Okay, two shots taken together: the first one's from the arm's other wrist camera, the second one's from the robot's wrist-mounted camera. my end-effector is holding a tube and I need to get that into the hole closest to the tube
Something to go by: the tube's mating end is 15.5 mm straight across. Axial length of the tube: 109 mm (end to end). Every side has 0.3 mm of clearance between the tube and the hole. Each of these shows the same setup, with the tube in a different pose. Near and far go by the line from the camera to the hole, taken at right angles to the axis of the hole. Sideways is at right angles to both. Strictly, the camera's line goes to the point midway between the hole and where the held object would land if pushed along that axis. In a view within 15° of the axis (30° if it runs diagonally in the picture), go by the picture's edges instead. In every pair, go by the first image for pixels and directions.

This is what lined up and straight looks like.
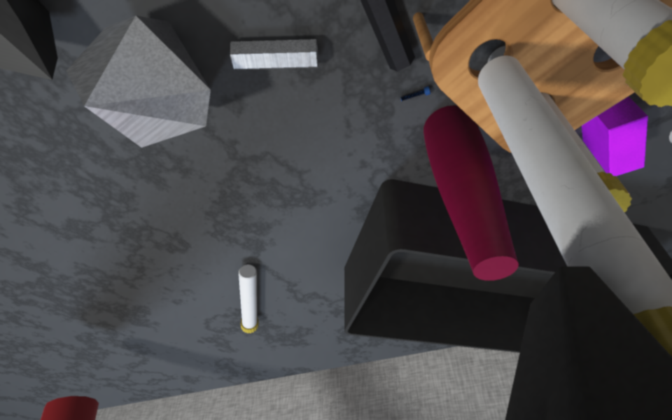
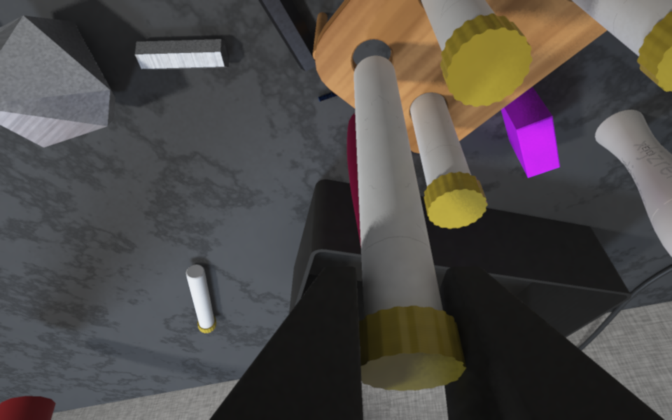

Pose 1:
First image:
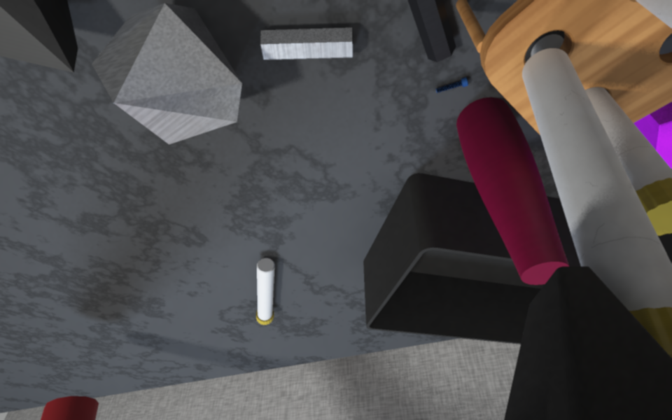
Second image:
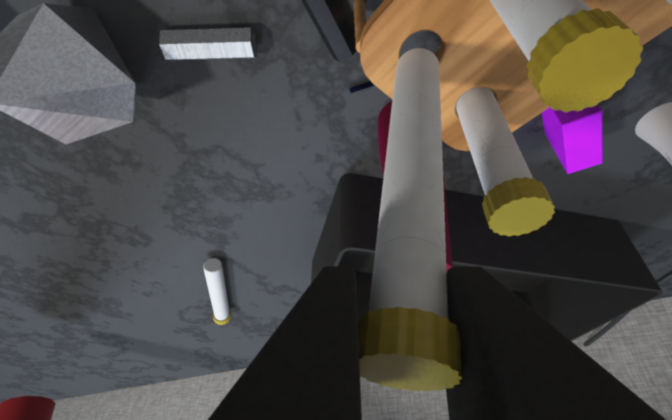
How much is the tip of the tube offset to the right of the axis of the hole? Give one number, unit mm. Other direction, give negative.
-3.5
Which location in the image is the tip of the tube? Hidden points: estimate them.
(544, 67)
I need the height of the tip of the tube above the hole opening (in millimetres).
4.8

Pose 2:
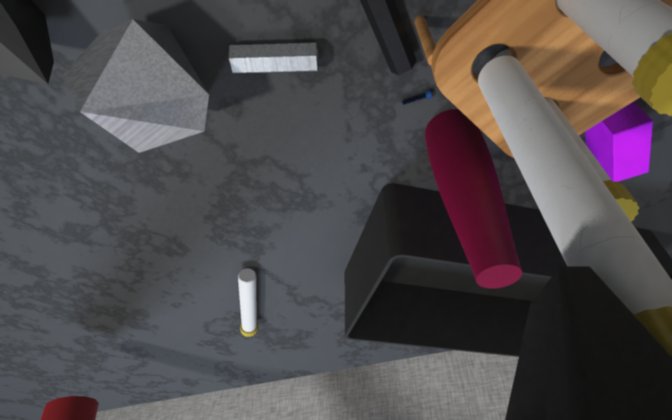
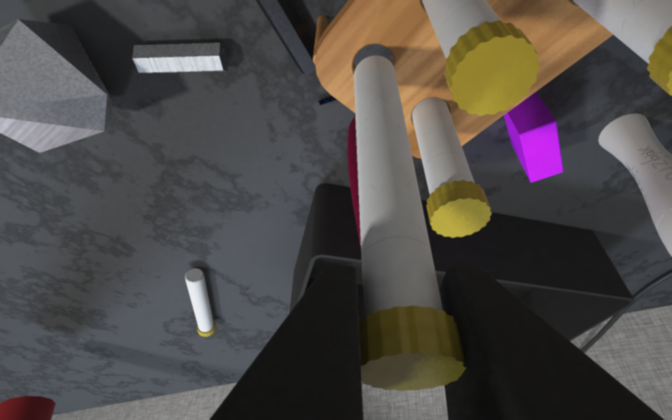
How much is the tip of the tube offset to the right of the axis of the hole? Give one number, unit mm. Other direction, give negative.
-0.1
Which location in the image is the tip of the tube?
(498, 74)
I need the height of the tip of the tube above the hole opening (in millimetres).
7.6
